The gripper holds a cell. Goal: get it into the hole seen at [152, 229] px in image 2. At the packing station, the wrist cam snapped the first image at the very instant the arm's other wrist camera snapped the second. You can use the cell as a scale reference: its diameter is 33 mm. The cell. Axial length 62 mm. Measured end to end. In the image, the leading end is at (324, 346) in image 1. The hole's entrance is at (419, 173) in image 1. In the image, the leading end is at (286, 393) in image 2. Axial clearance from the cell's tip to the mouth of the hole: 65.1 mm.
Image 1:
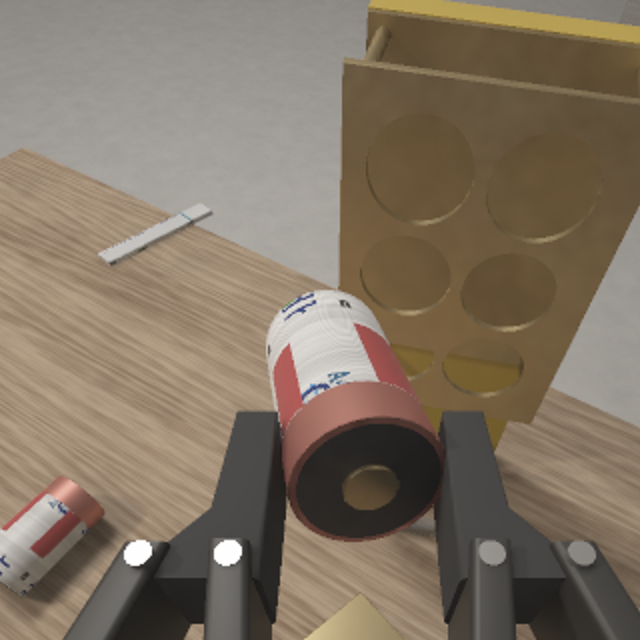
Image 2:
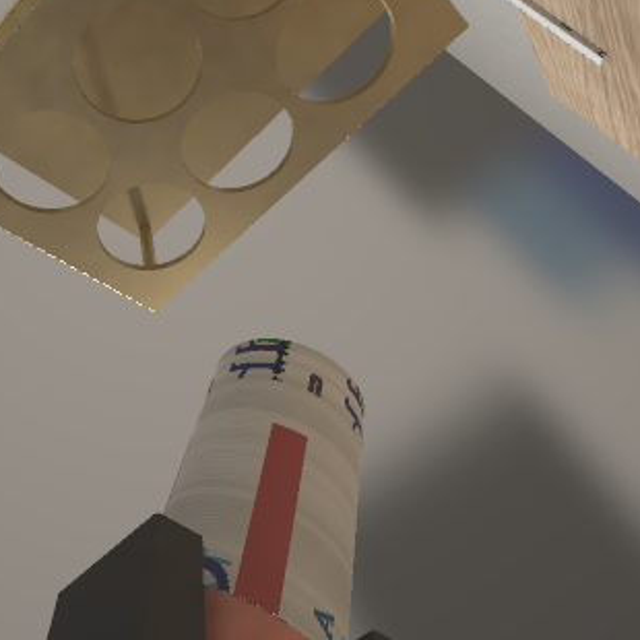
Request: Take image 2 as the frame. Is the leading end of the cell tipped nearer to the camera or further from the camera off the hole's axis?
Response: Further
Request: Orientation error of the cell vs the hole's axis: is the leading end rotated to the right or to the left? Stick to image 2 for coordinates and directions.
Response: Right
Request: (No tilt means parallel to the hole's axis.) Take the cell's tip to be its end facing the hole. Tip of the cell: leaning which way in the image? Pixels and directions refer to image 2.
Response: Right
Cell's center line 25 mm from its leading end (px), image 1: (339, 392)
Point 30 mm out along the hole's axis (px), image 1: (405, 227)
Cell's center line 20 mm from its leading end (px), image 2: (268, 478)
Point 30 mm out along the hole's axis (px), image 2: (162, 297)
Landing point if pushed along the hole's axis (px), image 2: (225, 217)
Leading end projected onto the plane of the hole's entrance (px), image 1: (366, 217)
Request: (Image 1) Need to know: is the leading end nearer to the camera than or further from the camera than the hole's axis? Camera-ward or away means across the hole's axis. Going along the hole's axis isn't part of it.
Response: Further
